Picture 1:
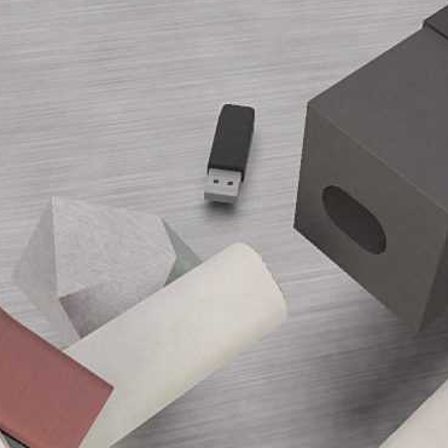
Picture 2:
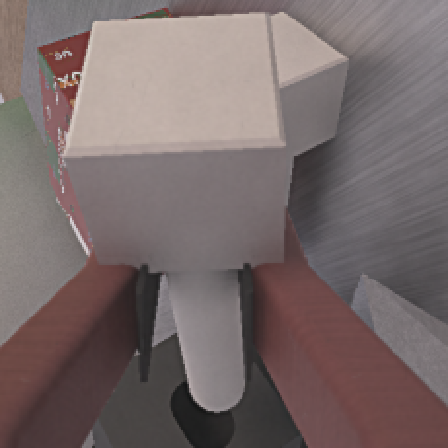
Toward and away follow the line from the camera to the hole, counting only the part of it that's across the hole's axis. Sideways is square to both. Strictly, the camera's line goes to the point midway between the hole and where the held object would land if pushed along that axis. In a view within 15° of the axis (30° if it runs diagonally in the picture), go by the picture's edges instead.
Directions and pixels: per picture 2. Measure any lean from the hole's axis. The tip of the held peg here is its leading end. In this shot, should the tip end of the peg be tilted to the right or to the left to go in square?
It should be tilted to the left.

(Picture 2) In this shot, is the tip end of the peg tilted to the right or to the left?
It's tilted to the right.

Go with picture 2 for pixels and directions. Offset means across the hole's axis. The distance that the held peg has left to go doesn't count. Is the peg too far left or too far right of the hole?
right

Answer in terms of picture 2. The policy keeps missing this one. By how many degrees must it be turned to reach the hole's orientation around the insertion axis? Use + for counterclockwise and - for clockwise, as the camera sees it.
33°

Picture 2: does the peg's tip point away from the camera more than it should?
yes

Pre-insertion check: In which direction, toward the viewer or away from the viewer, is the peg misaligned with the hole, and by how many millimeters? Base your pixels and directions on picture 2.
Toward the viewer, 1 mm

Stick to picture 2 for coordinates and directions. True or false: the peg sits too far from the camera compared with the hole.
False
